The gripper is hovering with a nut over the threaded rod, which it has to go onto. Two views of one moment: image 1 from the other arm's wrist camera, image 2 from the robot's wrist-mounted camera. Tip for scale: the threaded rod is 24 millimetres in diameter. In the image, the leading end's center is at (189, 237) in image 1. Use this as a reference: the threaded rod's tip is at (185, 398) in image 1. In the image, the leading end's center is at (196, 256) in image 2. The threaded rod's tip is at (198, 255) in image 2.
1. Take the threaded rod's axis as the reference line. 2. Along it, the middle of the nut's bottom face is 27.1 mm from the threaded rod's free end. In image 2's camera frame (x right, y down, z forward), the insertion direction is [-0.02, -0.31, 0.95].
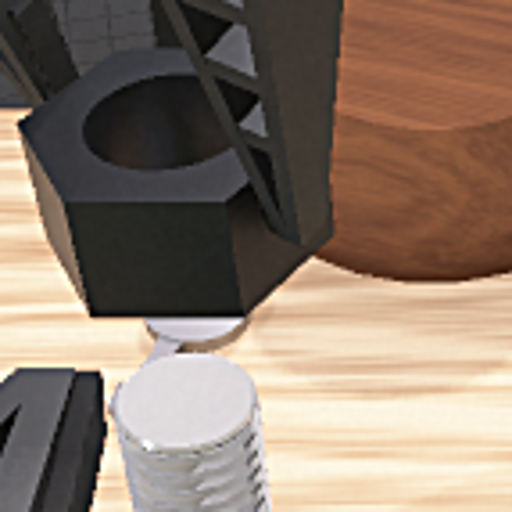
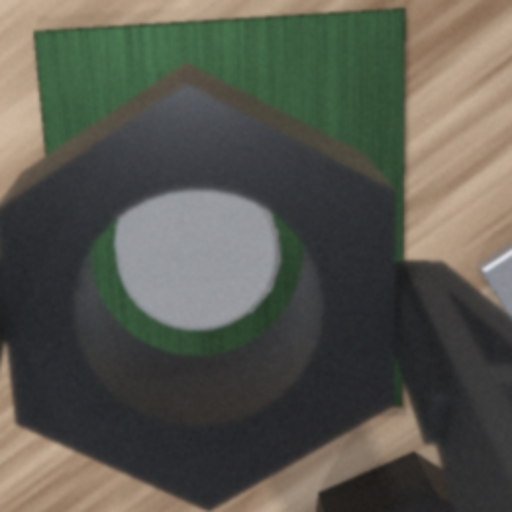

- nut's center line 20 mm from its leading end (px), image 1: (168, 122)
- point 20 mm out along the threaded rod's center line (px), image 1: (169, 301)
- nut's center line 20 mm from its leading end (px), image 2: (198, 310)
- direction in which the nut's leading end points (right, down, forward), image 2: [0.01, -0.32, 0.95]
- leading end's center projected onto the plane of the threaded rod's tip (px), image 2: (188, 206)
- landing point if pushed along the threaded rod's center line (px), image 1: (208, 370)
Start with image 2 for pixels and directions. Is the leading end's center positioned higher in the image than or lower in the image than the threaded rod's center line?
higher
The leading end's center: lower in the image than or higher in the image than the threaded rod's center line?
higher
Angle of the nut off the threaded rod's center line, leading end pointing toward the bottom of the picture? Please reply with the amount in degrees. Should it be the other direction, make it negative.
0
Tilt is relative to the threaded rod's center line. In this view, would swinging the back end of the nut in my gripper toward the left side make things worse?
Yes
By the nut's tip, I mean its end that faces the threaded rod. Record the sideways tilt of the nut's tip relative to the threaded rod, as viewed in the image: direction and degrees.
Right, 2°
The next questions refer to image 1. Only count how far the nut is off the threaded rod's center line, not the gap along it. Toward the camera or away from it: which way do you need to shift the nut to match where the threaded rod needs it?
Toward
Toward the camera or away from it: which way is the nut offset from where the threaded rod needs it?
Away
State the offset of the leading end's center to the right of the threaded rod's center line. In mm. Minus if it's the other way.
4.4
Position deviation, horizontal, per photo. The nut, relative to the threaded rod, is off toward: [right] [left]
Right
